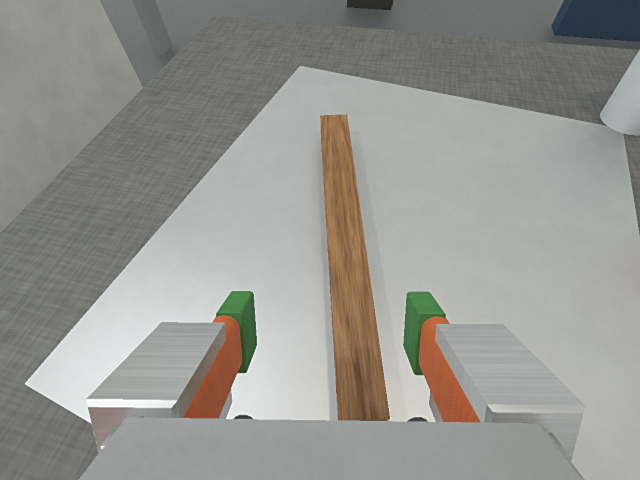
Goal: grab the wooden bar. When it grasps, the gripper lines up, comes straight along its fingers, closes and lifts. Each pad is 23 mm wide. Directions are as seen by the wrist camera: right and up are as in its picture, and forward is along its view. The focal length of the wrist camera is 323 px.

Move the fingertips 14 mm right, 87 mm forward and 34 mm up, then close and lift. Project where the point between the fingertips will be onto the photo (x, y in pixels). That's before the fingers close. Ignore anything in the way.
(345, 237)

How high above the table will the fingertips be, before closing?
39 mm

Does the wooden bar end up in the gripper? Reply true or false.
false
